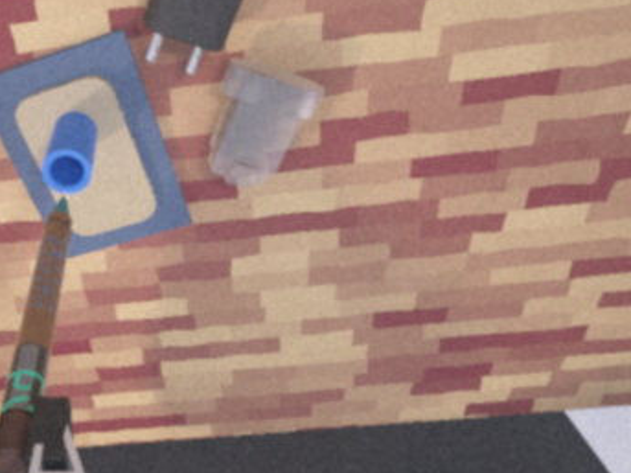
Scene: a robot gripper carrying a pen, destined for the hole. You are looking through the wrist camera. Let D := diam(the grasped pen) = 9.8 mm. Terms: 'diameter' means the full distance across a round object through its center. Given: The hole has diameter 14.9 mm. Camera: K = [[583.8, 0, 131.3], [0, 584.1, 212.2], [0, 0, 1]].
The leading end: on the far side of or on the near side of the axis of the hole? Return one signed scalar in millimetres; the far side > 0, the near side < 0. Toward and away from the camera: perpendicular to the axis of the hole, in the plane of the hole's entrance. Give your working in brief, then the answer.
Leading end at (65,193), hole at (66,172)
Gap along the axis ≈ 24.5 mm
Pushed straight in, it lands at (71,163)
Its miss has a component of 9.3 px to the near side
Scale that way ≈ 2.05 px/mm
Offset = 9.3 / 2.05 = 4.5 mm
=> -4.5
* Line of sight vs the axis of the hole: 30°
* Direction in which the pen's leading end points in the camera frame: [0.01, -0.54, 0.84]
